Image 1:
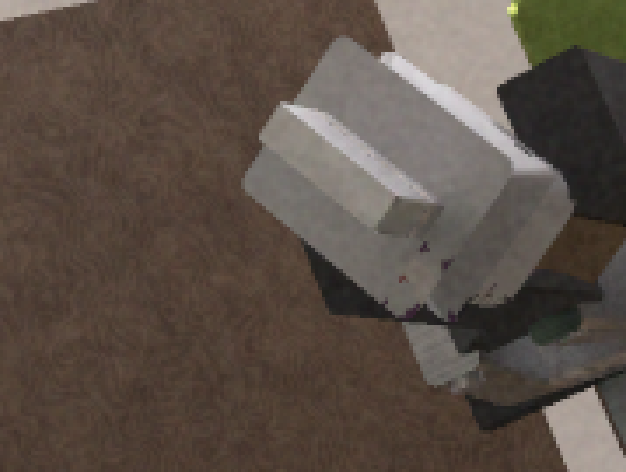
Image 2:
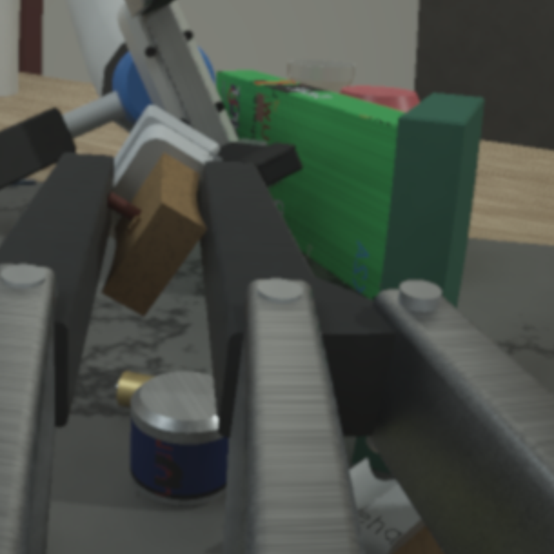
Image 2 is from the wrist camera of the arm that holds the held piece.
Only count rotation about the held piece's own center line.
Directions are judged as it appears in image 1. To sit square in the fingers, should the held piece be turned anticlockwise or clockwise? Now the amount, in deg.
29 deg clockwise
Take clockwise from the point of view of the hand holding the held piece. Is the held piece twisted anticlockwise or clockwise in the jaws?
clockwise
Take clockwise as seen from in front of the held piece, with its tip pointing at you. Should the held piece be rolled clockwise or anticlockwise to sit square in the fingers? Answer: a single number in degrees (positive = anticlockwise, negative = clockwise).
-29
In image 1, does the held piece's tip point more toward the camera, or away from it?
toward
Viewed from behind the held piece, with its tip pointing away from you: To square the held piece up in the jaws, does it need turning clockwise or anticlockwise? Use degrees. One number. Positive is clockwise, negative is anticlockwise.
-29
